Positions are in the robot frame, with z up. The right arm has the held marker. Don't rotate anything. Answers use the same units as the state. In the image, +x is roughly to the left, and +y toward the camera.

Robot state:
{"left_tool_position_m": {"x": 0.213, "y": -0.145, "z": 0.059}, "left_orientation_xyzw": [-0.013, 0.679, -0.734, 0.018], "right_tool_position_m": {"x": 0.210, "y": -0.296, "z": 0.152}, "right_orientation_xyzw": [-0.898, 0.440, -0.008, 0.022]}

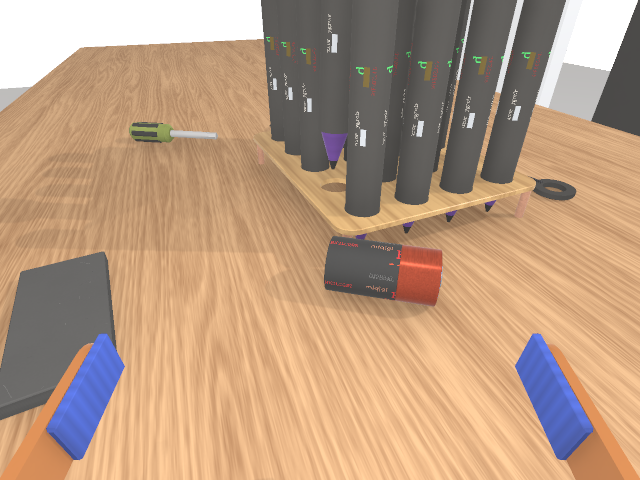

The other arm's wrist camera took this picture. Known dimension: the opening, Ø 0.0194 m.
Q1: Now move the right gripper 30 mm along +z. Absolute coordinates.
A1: {"x": 0.210, "y": -0.296, "z": 0.182}
